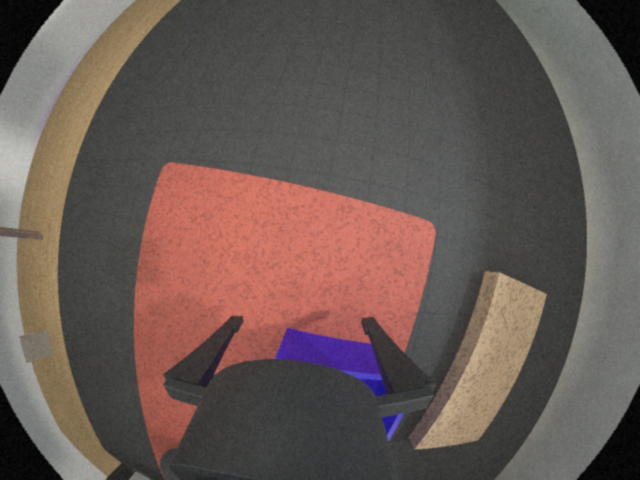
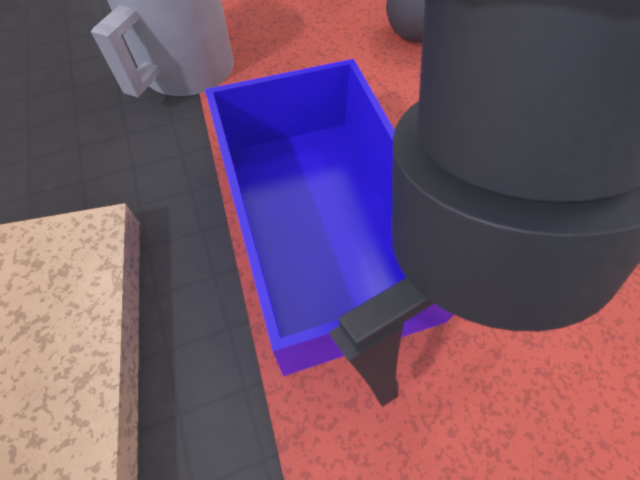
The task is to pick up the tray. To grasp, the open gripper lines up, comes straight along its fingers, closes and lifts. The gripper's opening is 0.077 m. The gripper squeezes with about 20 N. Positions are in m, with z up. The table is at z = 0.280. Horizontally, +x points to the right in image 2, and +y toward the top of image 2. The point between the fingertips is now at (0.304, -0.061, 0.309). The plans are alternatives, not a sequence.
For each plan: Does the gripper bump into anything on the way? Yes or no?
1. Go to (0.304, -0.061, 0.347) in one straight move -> No
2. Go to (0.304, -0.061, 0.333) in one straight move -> No
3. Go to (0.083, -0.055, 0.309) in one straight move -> Yes
